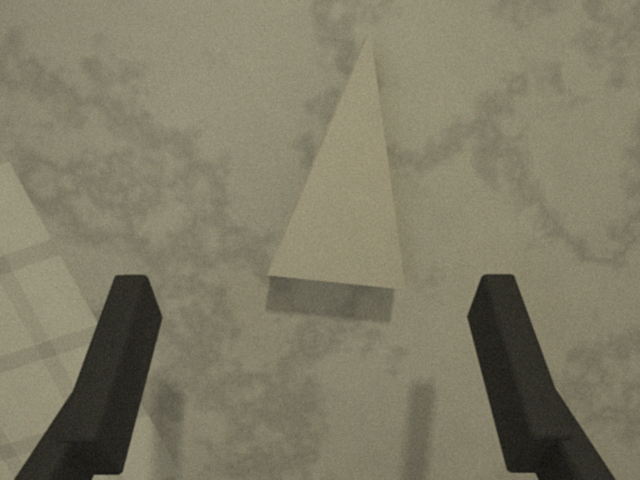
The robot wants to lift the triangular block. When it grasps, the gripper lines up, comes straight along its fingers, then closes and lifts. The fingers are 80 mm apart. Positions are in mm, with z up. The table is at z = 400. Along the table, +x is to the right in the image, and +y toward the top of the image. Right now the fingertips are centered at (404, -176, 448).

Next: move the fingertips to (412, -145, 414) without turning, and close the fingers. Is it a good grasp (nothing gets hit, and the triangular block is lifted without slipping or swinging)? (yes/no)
yes
